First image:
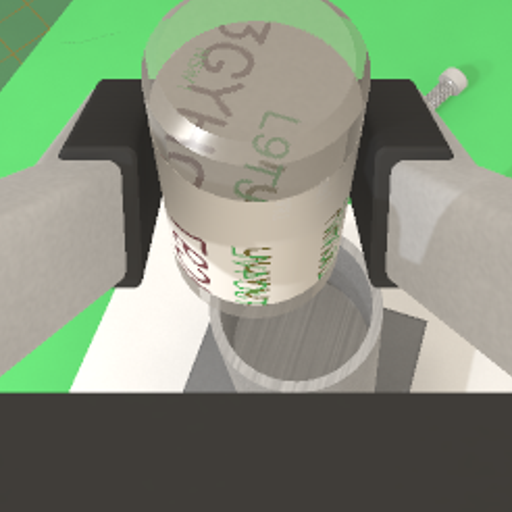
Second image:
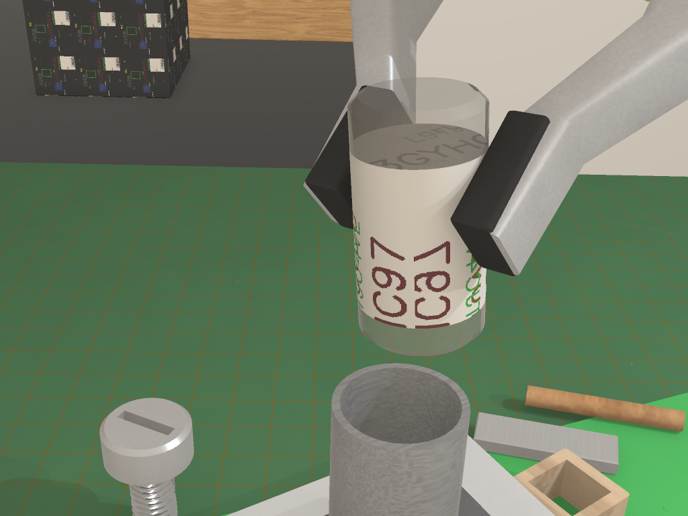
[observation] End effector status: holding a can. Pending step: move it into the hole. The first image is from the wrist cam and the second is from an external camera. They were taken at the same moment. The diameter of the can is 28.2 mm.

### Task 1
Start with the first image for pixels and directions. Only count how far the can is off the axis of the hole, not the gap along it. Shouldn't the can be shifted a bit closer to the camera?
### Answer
Yes

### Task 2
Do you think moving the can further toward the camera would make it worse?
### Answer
No

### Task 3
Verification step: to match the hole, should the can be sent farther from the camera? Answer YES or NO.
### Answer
NO

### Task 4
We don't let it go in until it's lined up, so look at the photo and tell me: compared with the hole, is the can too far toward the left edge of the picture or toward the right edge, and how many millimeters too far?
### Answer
Toward the left edge, 5.1 mm

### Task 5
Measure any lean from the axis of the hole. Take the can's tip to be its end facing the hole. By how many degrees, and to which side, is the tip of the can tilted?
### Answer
5° to the left

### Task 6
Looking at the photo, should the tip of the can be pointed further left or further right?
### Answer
It should be pointed further right.
